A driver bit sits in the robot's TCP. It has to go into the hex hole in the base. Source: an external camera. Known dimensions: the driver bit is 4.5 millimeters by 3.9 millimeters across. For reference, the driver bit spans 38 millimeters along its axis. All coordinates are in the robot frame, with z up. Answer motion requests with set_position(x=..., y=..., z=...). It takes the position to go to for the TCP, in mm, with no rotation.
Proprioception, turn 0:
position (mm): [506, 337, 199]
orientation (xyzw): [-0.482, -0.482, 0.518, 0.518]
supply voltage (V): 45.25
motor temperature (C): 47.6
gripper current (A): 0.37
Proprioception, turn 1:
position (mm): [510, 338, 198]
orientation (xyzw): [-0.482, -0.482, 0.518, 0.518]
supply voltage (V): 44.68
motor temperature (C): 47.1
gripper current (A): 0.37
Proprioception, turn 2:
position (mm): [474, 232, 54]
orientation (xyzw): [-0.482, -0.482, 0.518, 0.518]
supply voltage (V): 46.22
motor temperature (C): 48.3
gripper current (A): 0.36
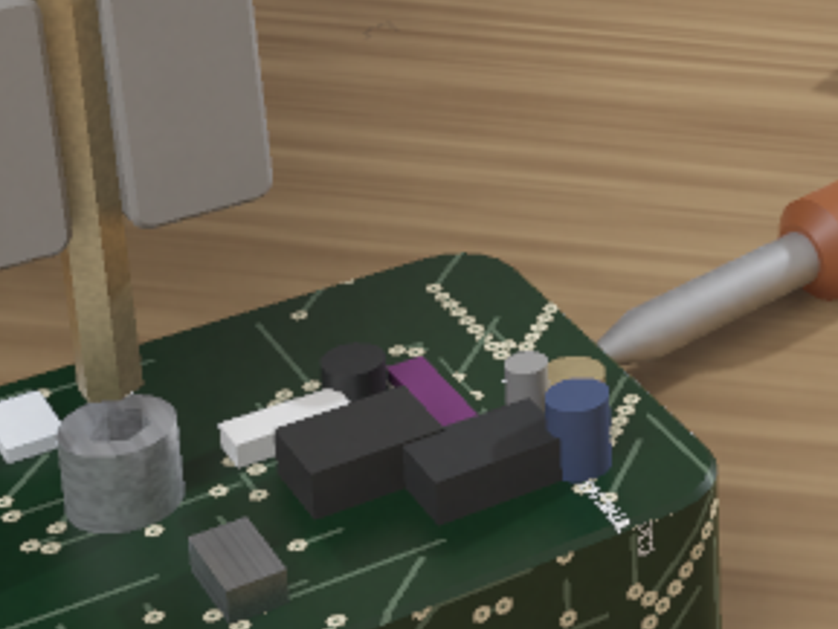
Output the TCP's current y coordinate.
232
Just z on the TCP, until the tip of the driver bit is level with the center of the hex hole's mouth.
set_position(x=474, y=232, z=52)
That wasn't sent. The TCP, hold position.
set_position(x=474, y=232, z=54)
